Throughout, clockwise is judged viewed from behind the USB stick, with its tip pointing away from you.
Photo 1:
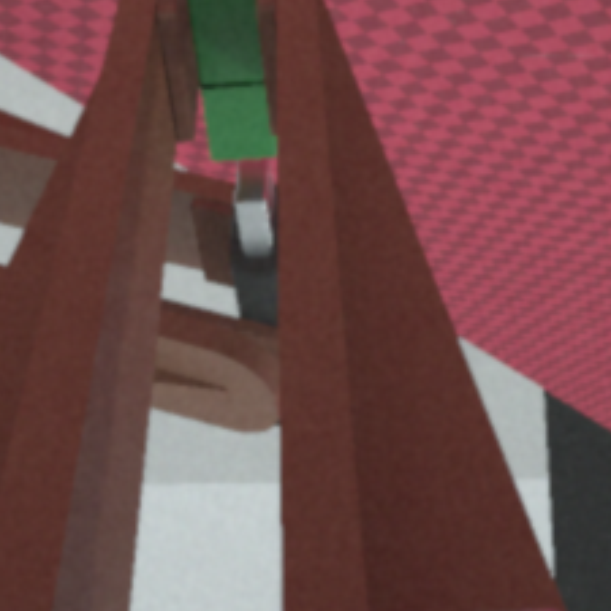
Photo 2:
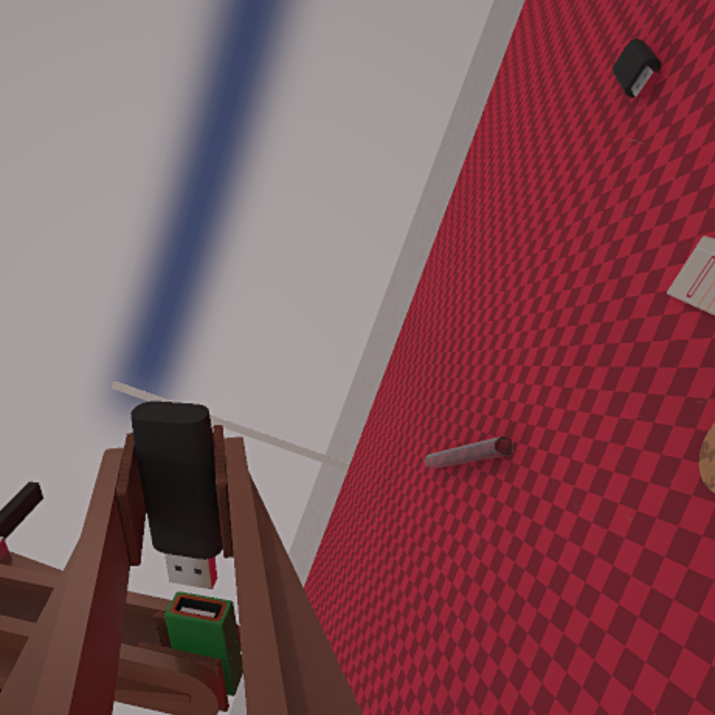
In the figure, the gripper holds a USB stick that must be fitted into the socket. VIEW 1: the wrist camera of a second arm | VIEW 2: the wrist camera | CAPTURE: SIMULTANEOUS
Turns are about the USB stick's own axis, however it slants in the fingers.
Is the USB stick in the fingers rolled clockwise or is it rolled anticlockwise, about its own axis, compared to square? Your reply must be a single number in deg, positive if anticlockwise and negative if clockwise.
-20
